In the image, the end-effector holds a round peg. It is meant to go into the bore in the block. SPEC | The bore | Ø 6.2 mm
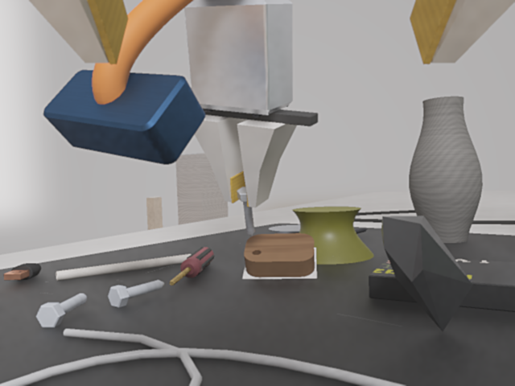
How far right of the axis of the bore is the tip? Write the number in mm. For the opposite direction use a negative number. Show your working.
Tip at [250, 235], bore at [256, 252]
Gap along the axis ≈ 10.9 mm
Pushed straight in, it lands at [252, 248]
Its miss has a component of 3.9 px left
Scale that way ≈ 1.43 px/mm
Offset = 3.9 / 1.43 = 2.7 mm
So: -2.7

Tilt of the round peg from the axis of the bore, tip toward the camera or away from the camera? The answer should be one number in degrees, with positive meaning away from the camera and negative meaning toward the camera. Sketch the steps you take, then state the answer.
Tip at [250, 235]
30 mm back along its center line: [246, 197]
If it were straight, that would be at [246, 197]
The difference has a component of 0.0 px away from the camera
At about 0.71 px/mm, that's 0.0 / 0.71 = 0.0 mm
Its tail end leans asin(0.0 / 30) = 0° that way
So: 0

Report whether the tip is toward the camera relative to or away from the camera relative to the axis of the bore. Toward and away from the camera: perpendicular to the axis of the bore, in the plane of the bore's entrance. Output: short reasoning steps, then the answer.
Tip at [250, 235], bore at [256, 252]
Gap along the axis ≈ 10.9 mm
Pushed straight in, it lands at [252, 248]
Its miss has a component of 3.8 px away from the camera
Scale that way ≈ 0.82 px/mm
Offset = 3.8 / 0.82 = 4.6 mm
So: Away
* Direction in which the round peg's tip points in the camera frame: [0.09, 0.88, 0.46]
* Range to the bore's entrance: 31.0 cm
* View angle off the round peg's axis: 57°
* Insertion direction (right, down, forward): [0.09, 0.88, 0.46]
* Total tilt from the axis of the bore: 0°
